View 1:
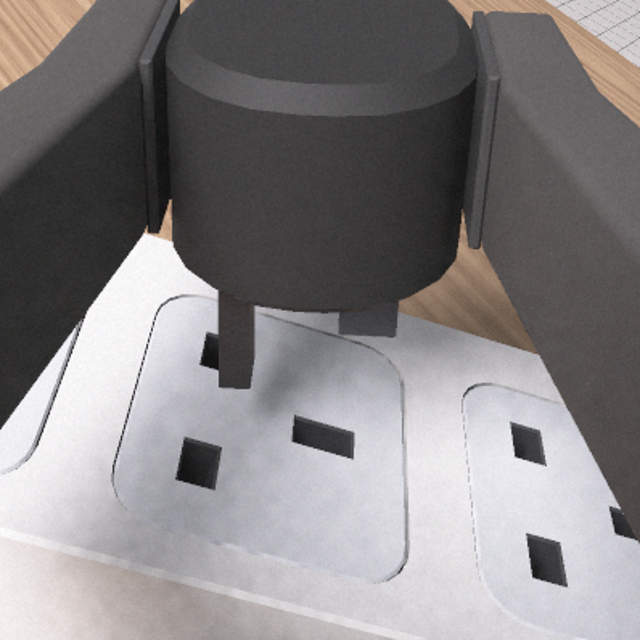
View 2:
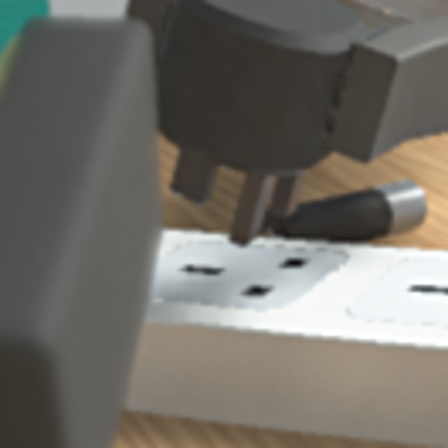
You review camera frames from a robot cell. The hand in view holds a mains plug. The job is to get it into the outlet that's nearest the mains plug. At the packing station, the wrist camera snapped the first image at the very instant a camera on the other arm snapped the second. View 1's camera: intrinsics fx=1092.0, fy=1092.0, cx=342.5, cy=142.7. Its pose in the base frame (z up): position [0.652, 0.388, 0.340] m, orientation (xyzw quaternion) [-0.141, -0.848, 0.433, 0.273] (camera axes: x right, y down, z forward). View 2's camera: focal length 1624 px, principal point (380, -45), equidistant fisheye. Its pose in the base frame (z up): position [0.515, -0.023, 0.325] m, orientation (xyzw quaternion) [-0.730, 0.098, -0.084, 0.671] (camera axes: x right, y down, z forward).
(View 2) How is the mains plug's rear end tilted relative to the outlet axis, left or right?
Right
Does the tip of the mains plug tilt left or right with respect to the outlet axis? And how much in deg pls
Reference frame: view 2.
15.4° left
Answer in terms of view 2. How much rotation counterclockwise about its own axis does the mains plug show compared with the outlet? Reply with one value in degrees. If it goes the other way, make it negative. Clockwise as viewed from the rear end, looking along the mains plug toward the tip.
0.0
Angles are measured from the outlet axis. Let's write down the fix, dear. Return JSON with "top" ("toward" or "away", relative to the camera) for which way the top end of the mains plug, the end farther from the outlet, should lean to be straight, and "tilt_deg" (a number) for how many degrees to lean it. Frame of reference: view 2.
{"top": "away", "tilt_deg": 8.9}
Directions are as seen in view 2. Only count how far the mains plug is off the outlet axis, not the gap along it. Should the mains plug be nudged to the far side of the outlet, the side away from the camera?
Yes
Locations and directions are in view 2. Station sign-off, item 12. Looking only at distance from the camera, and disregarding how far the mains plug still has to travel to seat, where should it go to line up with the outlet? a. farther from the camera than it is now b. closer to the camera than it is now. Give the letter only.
a
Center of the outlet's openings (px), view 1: (274, 422)
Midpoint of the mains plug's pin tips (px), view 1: (313, 327)
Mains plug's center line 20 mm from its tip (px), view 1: (317, 204)
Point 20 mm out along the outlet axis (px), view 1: (320, 320)
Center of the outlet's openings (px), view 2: (233, 273)
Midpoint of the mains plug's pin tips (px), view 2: (221, 210)
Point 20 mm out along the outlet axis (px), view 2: (231, 181)
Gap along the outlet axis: 14.8 mm
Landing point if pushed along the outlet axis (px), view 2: (223, 278)
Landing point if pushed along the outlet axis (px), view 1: (280, 400)
